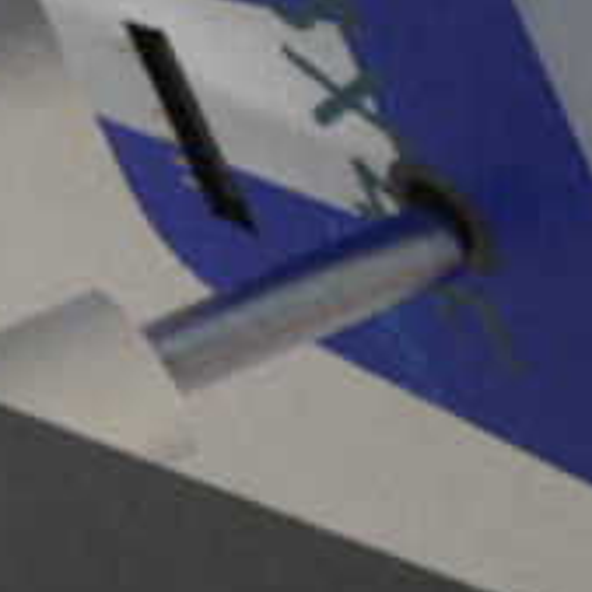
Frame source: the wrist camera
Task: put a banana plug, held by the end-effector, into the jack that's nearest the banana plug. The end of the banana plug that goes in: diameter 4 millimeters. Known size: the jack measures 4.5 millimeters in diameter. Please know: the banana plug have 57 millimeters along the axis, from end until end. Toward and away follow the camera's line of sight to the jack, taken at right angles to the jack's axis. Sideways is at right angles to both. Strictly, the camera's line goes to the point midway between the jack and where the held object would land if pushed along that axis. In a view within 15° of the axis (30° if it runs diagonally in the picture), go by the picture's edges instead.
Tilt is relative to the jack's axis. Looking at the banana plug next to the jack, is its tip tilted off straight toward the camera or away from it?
Its tip is tilted off toward the camera.
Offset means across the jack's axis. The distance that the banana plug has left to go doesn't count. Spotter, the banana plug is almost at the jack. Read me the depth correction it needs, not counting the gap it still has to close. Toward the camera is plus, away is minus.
-2.0 mm
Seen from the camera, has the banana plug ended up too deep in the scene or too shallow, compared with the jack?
Too shallow
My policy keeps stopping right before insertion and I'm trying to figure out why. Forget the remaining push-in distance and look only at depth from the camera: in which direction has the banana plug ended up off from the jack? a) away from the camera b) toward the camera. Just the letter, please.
b
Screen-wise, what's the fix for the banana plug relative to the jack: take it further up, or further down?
Take it further up on the screen.
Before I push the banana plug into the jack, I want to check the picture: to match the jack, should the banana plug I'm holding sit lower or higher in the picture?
higher
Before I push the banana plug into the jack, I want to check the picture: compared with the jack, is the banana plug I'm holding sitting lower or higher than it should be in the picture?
lower
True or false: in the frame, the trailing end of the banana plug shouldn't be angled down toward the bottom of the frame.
False
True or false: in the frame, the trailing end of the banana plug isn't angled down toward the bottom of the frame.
True
